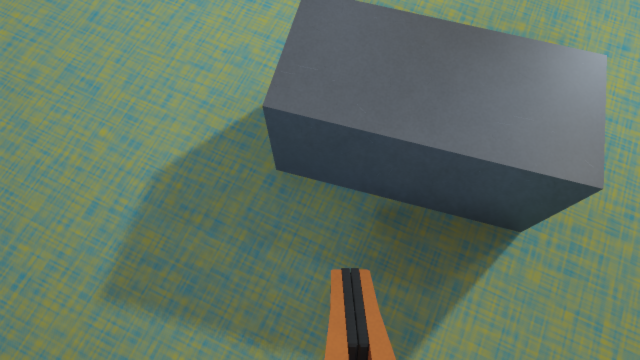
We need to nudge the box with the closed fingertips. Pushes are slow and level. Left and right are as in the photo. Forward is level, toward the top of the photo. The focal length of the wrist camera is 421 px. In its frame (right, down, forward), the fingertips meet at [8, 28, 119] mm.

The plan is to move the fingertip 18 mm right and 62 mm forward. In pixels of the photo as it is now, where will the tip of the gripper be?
[397, 91]

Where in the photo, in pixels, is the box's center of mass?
[420, 119]

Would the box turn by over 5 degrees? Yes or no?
Yes

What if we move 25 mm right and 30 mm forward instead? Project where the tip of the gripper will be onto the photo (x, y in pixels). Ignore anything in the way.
[426, 181]

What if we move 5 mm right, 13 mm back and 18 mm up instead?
[380, 326]

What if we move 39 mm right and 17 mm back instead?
[494, 342]

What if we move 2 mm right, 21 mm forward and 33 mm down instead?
[347, 233]

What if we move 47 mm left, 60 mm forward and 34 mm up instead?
[170, 24]

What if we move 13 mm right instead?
[395, 279]

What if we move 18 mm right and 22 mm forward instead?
[407, 206]

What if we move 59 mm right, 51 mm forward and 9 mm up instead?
[538, 109]
